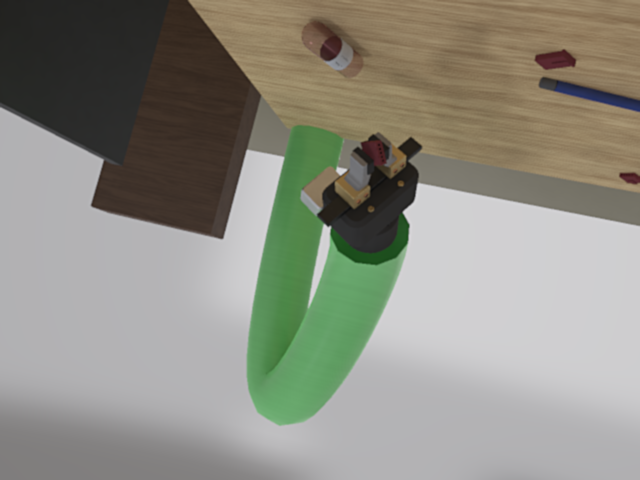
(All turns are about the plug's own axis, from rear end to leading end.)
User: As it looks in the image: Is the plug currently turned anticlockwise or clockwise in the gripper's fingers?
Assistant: clockwise
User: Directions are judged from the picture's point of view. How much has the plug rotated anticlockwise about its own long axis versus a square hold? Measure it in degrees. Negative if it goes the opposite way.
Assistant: -20
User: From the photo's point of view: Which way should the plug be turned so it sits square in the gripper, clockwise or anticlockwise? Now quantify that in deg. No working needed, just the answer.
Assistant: 20 degrees anticlockwise
